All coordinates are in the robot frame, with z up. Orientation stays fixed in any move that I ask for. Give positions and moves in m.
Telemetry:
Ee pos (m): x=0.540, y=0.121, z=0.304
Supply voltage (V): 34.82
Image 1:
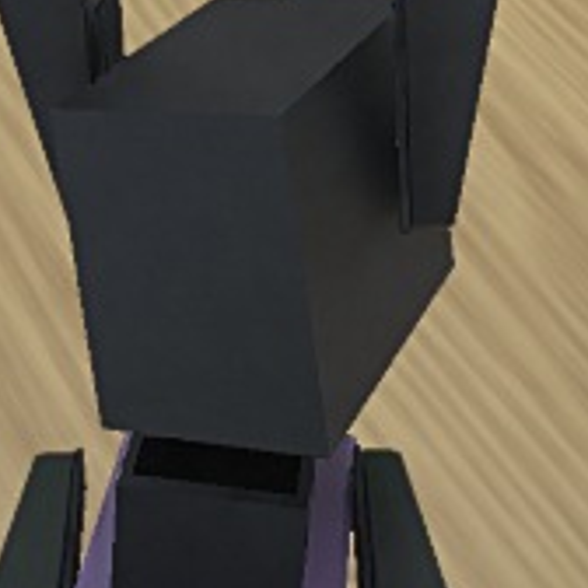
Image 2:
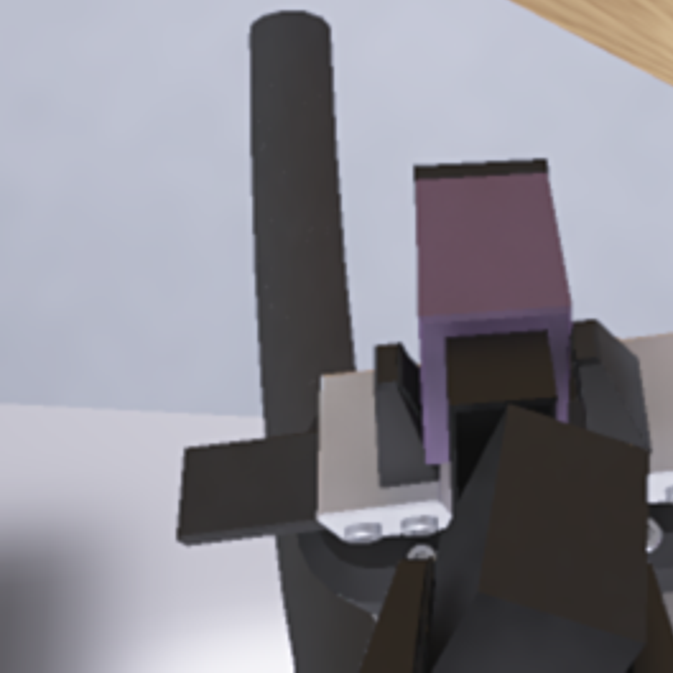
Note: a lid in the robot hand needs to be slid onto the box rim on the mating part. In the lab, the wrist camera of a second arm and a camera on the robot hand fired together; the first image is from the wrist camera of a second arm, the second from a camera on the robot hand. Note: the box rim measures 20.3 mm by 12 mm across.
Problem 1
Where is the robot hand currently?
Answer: x=0.540, y=0.121, z=0.304
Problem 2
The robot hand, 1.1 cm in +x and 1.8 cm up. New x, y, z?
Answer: x=0.551, y=0.121, z=0.322
